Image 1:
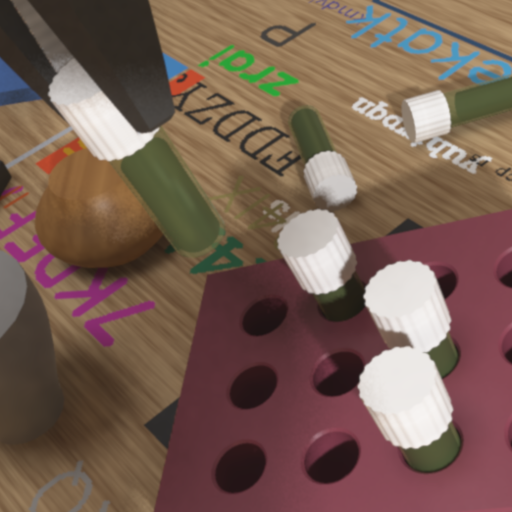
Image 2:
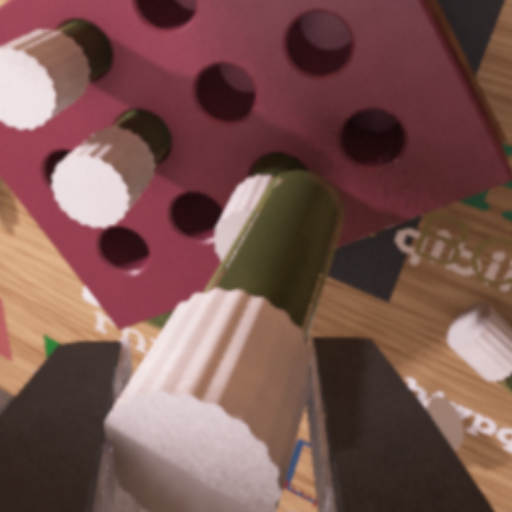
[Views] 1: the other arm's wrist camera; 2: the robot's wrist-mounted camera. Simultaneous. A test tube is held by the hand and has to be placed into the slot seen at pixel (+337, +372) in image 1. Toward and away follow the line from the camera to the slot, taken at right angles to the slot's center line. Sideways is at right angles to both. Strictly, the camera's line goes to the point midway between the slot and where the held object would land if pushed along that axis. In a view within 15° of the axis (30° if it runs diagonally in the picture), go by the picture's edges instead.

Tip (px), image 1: [201, 237]
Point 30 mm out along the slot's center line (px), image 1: [293, 301]
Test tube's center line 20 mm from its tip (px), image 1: [161, 180]
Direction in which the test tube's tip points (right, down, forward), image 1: [0.33, 0.52, 0.79]
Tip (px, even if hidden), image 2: [303, 206]
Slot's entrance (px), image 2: [224, 94]
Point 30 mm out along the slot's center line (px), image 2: [182, 148]
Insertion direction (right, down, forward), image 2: [0.19, -0.38, 0.90]
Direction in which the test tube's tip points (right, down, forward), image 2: [0.25, -0.34, 0.91]
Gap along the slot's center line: 43.3 mm
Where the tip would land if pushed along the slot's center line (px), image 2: [331, 108]
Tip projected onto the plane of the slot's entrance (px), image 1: [273, 341]

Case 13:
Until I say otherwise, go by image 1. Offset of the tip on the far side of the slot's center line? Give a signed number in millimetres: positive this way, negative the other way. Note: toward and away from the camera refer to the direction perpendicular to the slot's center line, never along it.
23.3

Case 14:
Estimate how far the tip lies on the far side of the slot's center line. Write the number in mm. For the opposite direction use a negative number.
23.3

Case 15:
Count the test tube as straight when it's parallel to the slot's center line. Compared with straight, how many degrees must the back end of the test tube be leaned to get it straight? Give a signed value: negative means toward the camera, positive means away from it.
+4°

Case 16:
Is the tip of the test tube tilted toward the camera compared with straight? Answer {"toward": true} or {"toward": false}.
{"toward": false}

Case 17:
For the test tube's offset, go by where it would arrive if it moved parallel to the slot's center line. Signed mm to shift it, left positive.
-10.2 mm

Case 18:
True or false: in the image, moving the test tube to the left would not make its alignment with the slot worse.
False
